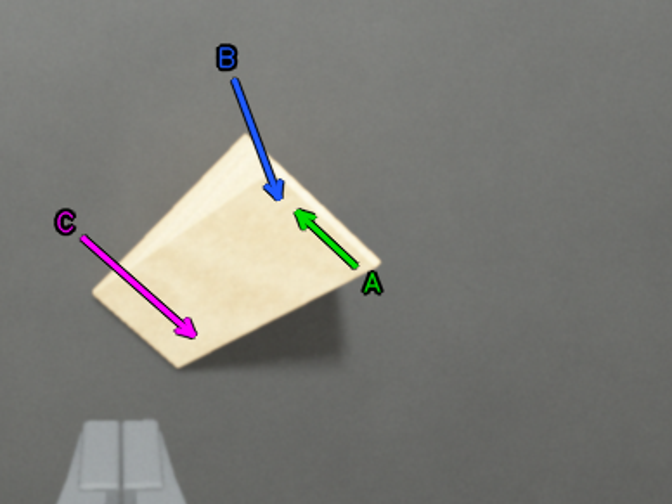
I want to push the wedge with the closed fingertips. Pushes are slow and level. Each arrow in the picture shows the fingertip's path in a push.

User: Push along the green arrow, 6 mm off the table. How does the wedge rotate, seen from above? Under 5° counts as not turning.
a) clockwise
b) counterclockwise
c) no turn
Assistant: b
